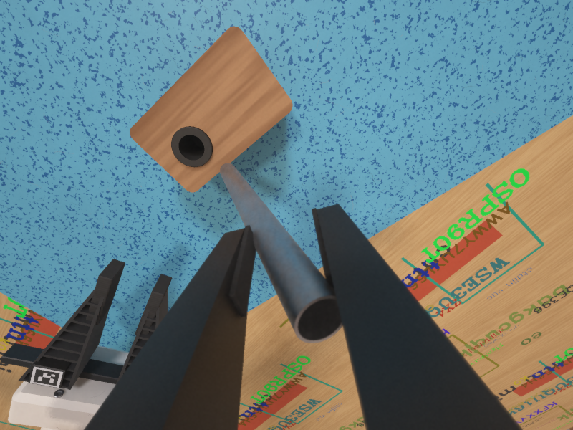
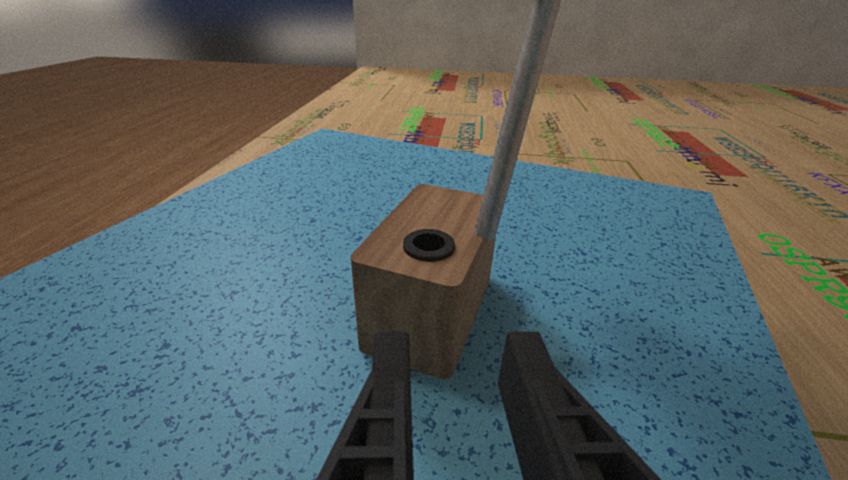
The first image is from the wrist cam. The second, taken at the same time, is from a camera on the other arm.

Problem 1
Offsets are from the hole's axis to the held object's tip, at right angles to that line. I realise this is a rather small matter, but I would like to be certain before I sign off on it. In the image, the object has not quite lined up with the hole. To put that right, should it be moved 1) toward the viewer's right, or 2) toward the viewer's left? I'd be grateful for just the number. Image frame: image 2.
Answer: 2

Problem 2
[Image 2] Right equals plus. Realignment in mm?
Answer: -22 mm

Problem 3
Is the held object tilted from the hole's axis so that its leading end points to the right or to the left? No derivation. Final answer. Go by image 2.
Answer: left

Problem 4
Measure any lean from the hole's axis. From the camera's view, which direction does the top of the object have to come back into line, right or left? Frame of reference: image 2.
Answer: Left

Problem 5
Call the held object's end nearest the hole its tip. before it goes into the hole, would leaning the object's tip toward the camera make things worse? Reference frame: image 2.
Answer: yes

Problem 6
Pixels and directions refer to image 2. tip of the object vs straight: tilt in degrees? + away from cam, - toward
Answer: -13.0°
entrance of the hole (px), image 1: (191, 147)
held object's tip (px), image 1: (227, 171)
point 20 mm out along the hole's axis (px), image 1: (180, 157)
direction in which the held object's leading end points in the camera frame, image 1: [-0.31, -0.35, 0.88]
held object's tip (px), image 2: (484, 235)
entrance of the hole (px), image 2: (429, 241)
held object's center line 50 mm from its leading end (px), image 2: (518, 106)
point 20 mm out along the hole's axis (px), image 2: (430, 197)
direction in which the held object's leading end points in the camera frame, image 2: [-0.19, 0.92, 0.34]
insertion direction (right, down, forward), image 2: [-0.02, 0.85, 0.53]
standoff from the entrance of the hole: 4 mm
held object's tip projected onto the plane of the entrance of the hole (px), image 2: (483, 243)
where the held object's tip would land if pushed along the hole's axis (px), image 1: (228, 168)

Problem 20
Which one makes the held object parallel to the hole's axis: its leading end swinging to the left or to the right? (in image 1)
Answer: right

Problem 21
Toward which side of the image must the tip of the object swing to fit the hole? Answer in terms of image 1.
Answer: Right

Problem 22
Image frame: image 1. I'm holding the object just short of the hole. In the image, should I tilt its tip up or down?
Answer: Up

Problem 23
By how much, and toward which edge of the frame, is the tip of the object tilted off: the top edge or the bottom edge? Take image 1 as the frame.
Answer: 5.0° toward the bottom edge
